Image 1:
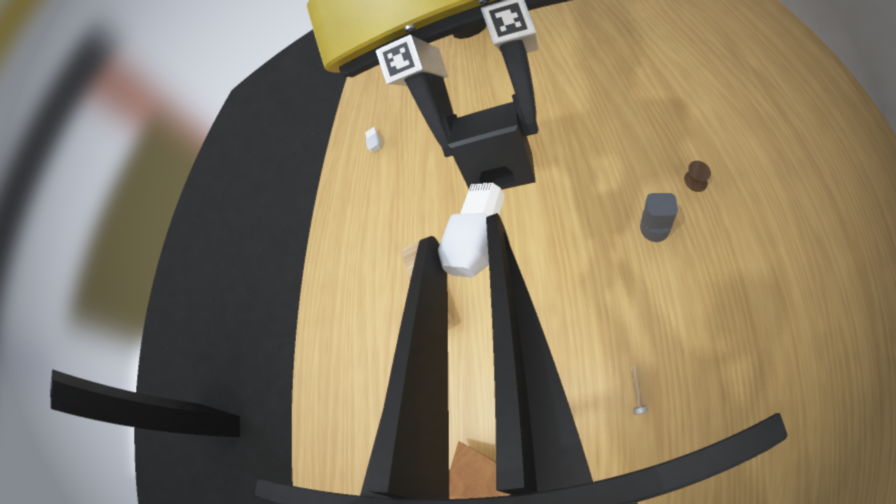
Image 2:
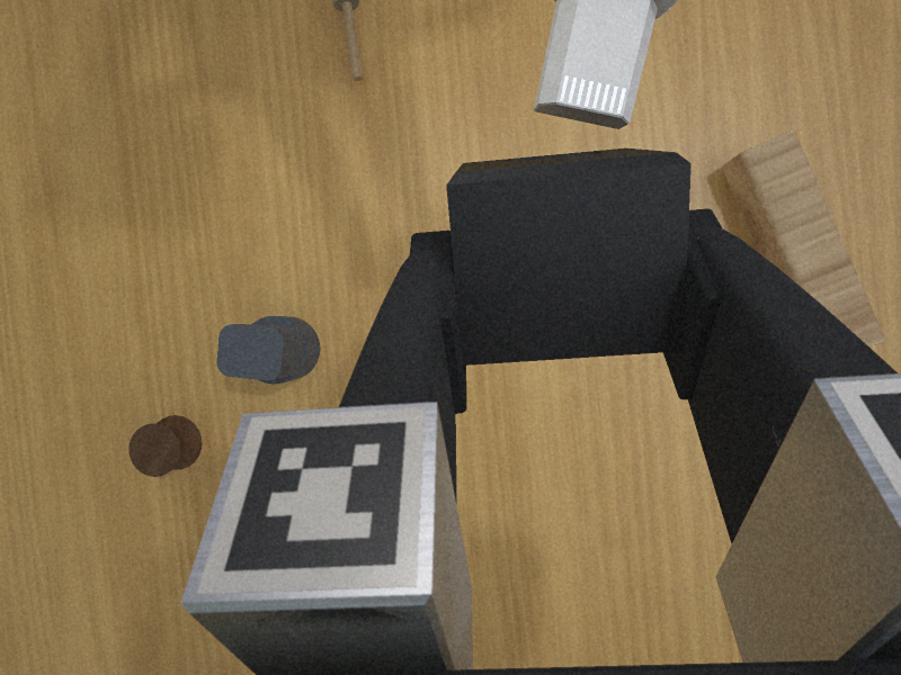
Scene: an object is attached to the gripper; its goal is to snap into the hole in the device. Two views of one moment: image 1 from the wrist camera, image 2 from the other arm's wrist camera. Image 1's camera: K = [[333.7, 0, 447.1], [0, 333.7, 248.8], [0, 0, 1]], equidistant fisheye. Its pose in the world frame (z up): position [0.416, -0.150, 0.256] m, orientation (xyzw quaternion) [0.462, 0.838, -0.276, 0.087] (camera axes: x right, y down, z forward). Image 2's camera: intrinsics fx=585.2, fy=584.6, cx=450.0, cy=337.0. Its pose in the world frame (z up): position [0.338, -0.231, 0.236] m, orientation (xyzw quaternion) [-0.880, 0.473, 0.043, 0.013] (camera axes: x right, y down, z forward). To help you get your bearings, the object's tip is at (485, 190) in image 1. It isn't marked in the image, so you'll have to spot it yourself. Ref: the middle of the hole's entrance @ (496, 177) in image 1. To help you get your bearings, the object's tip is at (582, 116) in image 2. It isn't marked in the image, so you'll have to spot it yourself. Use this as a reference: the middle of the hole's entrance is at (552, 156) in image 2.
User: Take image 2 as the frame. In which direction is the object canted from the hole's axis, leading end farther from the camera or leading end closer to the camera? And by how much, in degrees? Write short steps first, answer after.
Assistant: If it were straight, the object would be seen about 91° from end-on
It's seen about 102° from end-on
Its back end leans 102 - 91 = 11° farther from the camera, so its leading end points closer to the camera
Answer: 11° closer

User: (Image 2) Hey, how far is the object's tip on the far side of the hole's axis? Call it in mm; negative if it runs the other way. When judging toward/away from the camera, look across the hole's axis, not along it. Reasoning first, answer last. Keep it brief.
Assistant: Image 2: leading end at (582, 116), hole at (552, 156)
Image 1: leading end at (485, 190), hole at (496, 177)
Let g be the gap along the axis, d the offset away from image 2's camera, and s the offset to the right in image 2
s ≈ 4.7 mm
In image 2 it looks 5.5 mm out along the axis: 1.0 g + 0.04 d = 5.5
In image 1 it looks 5.5 mm out along the axis: 0.59 g + 0.79 d + 0.16 s = 5.5
Solving: g = 5.4 mm, d = 2.0 mm
Answer: 2.0

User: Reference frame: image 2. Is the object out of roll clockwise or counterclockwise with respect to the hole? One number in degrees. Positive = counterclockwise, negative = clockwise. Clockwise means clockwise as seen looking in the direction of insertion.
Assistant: 3

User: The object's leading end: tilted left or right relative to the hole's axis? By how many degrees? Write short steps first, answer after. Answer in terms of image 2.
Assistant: Leading end at (582, 116)
10 mm back along its center line: (598, 47)
If it were straight, that would be at (581, 44)
The difference has a component of 17.4 px right
At about 6.96 px/mm, that's 17.4 / 6.96 = 2.5 mm
Its back end leans asin(2.5 / 10) = 14° that way, so its leading end points left
Answer: 14° left

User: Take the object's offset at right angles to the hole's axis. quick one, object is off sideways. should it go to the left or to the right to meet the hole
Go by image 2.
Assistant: to the left
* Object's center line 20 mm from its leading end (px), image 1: (472, 229)
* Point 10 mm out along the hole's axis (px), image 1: (495, 191)
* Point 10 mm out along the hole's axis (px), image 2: (550, 86)
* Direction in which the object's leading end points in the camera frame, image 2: [-0.19, 0.96, 0.18]
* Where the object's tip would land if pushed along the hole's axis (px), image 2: (583, 153)
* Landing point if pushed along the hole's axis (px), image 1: (486, 182)

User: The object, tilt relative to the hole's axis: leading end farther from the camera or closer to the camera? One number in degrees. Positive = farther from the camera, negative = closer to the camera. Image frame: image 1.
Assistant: -14

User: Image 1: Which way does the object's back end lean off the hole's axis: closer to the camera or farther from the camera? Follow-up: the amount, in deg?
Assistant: 14° farther

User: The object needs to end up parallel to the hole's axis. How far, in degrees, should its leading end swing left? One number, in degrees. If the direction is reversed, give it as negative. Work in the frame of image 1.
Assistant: 12

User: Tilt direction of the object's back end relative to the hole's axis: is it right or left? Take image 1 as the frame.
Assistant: Left

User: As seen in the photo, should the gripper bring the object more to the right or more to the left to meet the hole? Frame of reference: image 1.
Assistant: It should bring it more to the right.

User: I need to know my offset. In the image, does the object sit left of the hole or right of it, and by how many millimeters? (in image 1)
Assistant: Left of it, 4.1 mm
